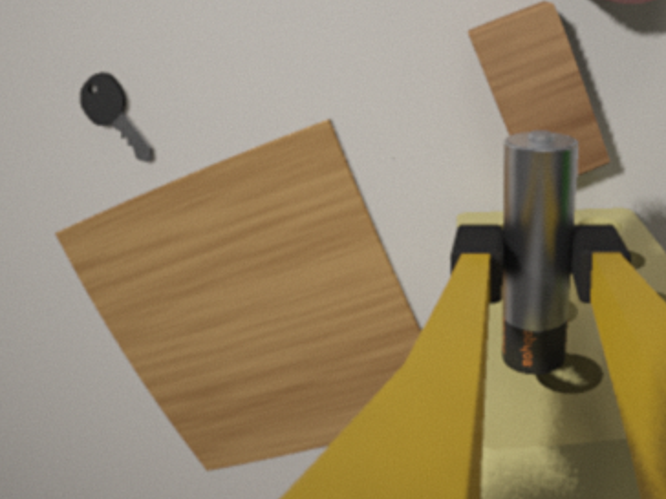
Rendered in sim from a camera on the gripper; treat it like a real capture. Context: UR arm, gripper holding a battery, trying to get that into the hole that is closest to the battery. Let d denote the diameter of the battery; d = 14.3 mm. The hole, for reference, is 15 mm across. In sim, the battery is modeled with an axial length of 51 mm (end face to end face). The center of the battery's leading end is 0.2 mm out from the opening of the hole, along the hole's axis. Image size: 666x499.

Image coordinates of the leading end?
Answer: [533, 357]

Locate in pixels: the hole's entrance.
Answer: [569, 372]

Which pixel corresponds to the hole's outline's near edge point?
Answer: [568, 394]

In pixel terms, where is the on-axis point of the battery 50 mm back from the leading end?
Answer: [541, 139]

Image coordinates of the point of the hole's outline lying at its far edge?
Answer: [569, 353]

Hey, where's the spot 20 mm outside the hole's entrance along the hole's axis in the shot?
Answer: [574, 293]

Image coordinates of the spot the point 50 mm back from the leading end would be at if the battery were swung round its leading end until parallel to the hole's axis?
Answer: [541, 139]

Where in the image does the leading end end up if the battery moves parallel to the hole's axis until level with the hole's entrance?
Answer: [533, 357]

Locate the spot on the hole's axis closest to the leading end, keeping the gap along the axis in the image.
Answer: [569, 372]

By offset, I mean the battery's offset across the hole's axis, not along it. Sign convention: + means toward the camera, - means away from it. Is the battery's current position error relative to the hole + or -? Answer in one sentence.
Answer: The error is -.
